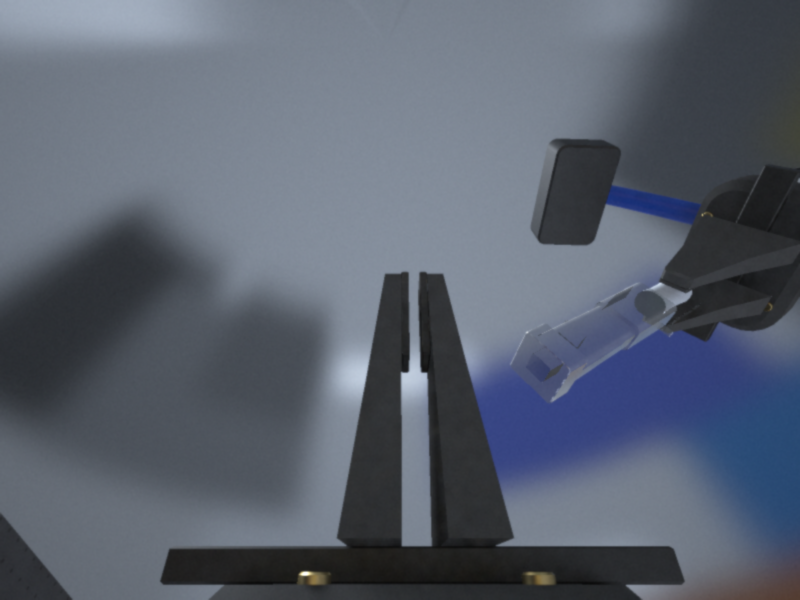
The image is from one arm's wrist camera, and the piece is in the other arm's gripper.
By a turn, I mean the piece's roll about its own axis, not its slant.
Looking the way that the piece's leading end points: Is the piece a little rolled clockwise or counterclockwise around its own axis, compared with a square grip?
counterclockwise
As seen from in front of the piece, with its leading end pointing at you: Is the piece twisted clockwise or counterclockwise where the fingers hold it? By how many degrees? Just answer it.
11° clockwise
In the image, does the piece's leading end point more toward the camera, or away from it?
toward
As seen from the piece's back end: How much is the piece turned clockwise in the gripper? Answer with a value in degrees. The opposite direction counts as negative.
-11
